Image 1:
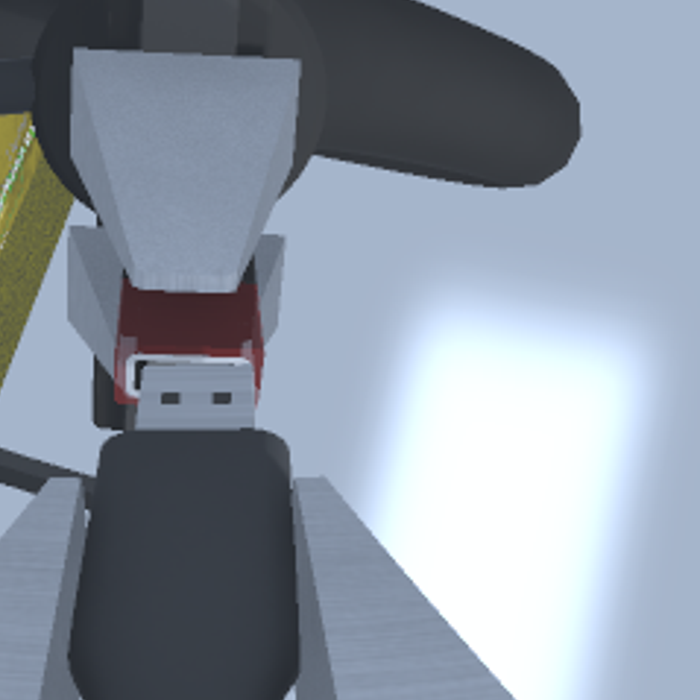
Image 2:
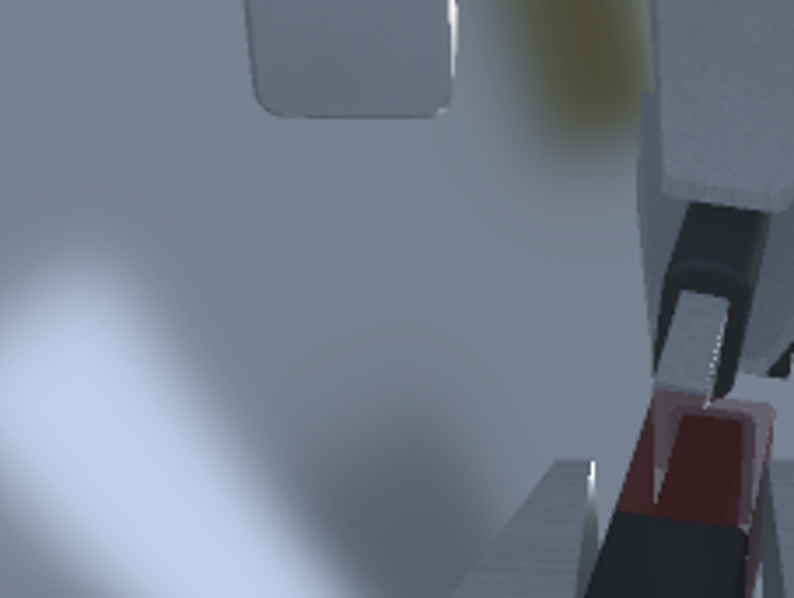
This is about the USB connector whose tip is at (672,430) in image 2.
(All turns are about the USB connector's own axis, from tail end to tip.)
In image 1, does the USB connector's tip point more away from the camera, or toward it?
away

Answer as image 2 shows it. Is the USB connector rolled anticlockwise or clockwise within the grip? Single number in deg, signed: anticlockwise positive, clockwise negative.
-3.2
